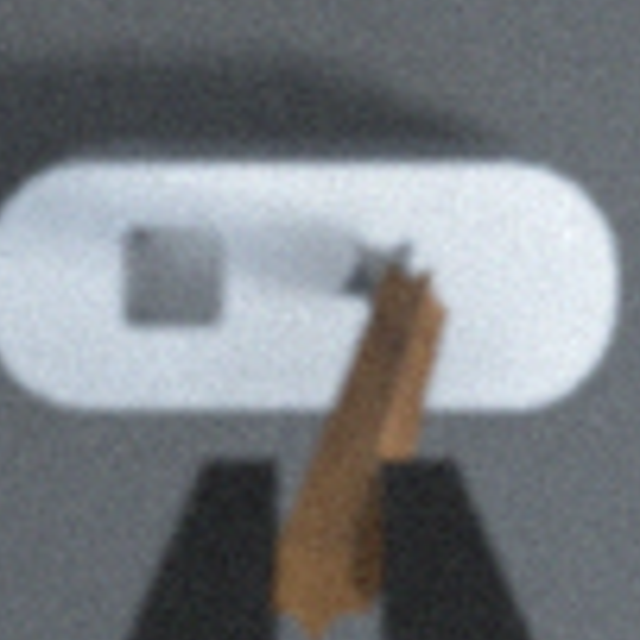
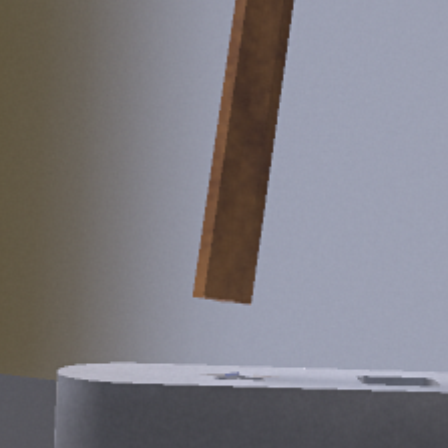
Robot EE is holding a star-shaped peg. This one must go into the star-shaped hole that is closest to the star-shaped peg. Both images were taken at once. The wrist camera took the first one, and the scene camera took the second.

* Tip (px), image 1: [410, 296]
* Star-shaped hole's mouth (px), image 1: [381, 278]
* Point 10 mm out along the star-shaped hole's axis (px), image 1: [383, 291]
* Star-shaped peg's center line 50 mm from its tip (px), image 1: [360, 450]
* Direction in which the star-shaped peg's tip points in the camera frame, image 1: [0.11, -0.28, 0.95]
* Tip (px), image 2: [221, 300]
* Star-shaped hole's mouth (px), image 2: [239, 376]
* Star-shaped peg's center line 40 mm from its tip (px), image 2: [264, 6]
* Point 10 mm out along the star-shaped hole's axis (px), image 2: [242, 300]
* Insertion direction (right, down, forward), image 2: [-0.05, 1.00, 0.01]
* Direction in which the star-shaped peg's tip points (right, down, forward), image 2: [-0.13, 0.99, -0.12]
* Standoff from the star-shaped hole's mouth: 9.9 mm
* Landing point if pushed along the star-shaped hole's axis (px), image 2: [218, 375]
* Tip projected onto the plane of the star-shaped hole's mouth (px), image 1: [408, 283]

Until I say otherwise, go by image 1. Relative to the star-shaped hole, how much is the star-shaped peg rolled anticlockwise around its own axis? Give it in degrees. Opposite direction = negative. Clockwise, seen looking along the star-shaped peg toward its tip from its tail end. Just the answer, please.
0

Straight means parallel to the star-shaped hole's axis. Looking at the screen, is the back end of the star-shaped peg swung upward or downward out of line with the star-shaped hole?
downward

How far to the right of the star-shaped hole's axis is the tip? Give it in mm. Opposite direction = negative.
2.7

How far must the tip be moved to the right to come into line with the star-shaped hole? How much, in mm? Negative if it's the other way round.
-2.7

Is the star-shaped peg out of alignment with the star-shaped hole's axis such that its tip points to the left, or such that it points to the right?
Right

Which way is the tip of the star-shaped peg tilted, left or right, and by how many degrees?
Right, 6 degrees
